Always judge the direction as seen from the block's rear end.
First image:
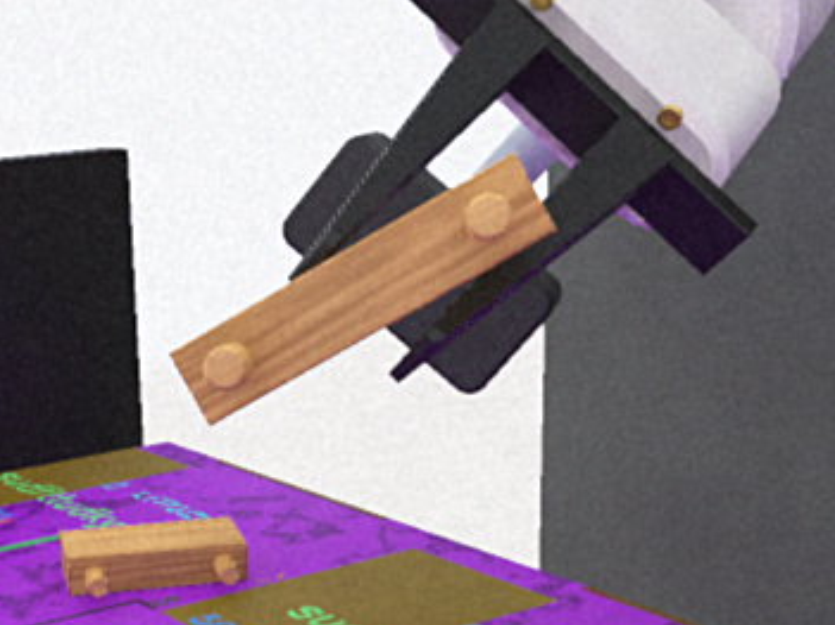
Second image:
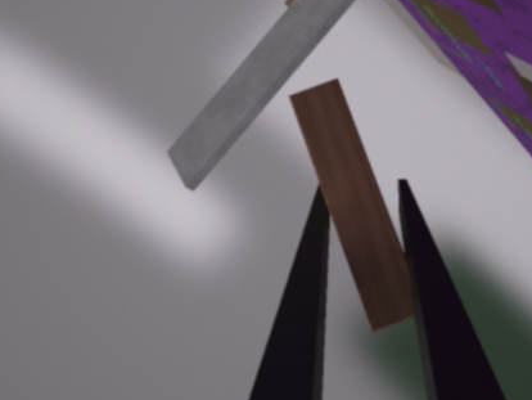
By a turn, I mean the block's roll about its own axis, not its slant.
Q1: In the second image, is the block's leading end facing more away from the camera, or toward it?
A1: Away

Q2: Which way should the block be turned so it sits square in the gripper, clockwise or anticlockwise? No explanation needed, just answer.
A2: Clockwise
